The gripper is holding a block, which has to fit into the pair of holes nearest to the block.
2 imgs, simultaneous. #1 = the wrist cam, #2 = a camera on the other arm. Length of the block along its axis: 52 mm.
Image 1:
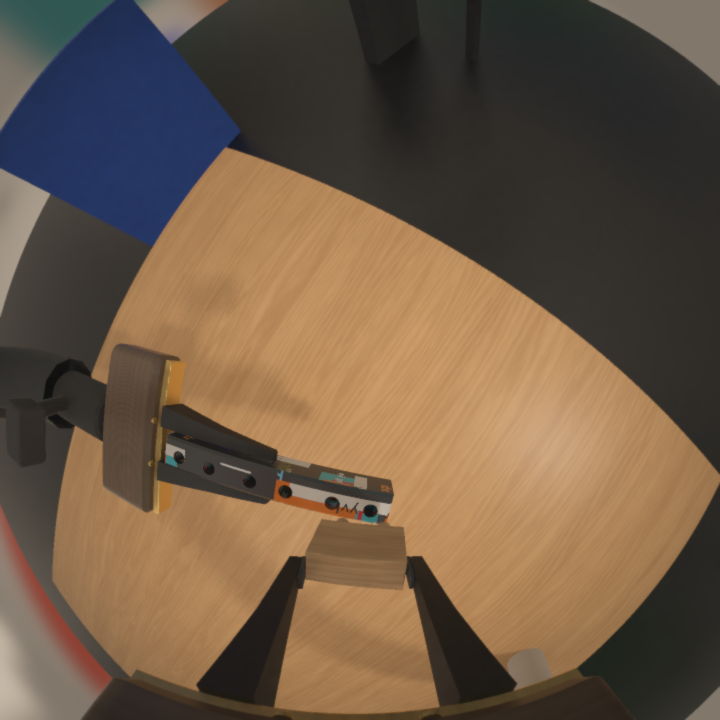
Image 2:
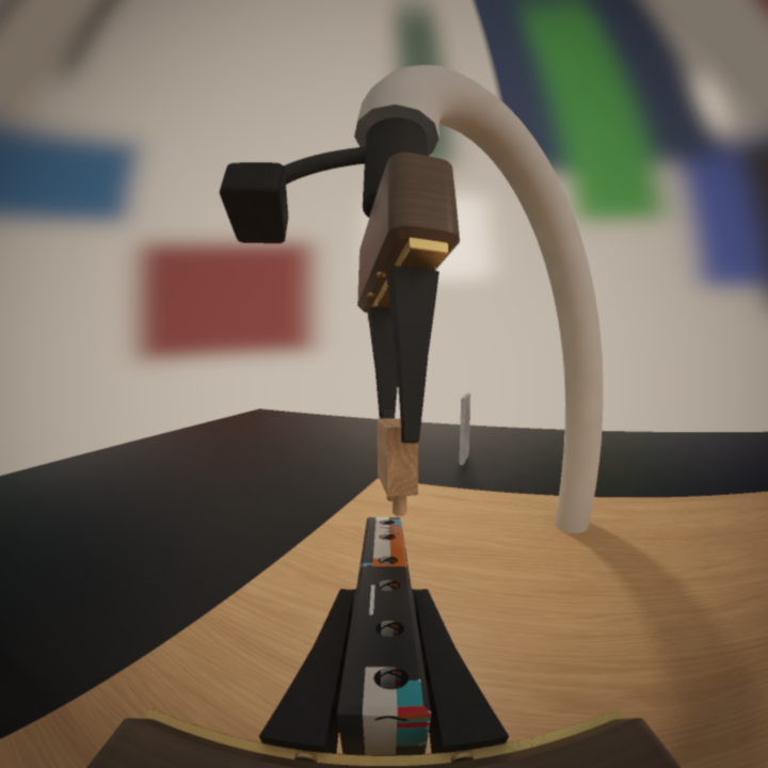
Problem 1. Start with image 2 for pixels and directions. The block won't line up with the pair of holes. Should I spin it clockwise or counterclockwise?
Spin it 8° clockwise.
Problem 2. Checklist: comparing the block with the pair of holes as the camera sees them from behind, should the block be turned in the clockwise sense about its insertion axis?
Yes
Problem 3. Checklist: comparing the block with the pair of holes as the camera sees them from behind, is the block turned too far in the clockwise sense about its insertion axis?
No
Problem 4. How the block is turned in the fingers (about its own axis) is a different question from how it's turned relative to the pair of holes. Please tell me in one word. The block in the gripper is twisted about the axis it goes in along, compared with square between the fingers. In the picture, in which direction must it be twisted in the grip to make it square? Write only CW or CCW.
CCW
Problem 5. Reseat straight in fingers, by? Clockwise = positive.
-4°
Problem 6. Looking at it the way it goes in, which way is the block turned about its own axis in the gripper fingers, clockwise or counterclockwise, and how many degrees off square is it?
4° clockwise
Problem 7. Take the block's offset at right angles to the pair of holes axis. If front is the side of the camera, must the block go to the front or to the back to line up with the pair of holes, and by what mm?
To the front, 9 mm.
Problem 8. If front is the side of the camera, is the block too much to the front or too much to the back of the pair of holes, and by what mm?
Too much to the back, 9 mm.
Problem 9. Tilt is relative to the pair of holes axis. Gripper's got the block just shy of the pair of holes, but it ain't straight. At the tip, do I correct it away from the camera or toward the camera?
Toward
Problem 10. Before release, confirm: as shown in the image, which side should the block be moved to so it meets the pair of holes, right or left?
Left
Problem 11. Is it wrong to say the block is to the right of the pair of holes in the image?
No
